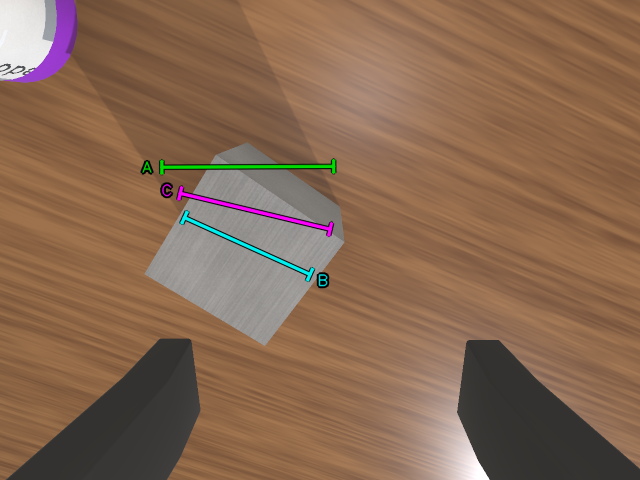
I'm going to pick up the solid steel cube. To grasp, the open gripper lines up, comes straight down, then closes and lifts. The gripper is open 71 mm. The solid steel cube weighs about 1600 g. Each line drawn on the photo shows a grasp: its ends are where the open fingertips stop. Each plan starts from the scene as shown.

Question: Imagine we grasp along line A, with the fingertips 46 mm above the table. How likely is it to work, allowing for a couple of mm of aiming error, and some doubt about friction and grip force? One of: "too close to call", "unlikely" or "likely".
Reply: unlikely

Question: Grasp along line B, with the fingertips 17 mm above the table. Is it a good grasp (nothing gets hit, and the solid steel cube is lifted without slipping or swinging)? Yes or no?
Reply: No
